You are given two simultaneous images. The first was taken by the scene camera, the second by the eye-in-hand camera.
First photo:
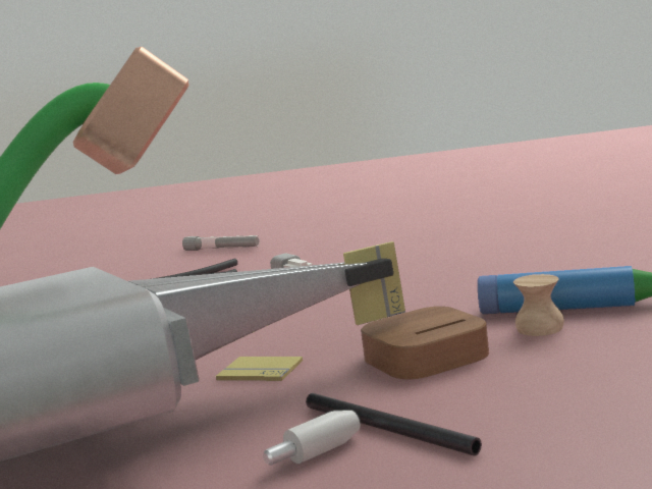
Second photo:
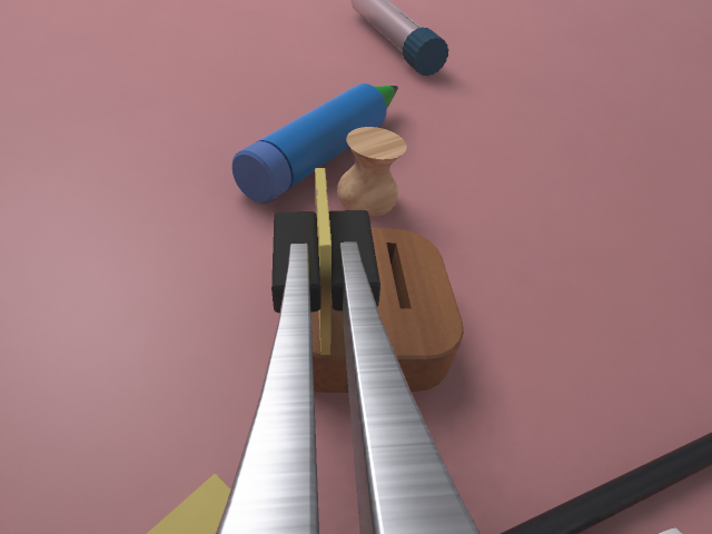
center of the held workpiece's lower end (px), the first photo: (380, 318)
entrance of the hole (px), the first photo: (440, 326)
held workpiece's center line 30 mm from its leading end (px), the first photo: (369, 251)
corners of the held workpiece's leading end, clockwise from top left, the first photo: (355, 324), (403, 311), (405, 312), (357, 325)
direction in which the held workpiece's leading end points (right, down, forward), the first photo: [0.17, 0.98, 0.13]
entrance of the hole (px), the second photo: (398, 273)
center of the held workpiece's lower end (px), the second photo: (323, 313)
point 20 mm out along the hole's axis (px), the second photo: (413, 214)
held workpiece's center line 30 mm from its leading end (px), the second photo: (322, 211)
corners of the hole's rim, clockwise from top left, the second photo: (386, 242), (396, 242), (411, 308), (400, 308)
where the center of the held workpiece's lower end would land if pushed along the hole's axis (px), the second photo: (322, 322)
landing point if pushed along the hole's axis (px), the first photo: (381, 325)

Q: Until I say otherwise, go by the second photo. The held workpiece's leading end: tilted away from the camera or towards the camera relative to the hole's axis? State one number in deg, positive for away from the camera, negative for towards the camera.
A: 2

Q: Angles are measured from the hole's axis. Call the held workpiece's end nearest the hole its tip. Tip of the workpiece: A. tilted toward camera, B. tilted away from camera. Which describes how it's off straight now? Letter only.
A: B

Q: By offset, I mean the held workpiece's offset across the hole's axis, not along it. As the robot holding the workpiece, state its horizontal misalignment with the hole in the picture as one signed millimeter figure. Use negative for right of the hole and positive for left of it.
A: +16 mm

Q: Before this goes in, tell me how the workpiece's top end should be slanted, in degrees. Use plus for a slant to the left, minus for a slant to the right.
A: -5°

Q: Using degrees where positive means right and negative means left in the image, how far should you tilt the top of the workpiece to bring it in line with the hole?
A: 5°

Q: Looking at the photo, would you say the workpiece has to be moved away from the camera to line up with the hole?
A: Yes

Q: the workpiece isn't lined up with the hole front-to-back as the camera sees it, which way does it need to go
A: back, away from the camera
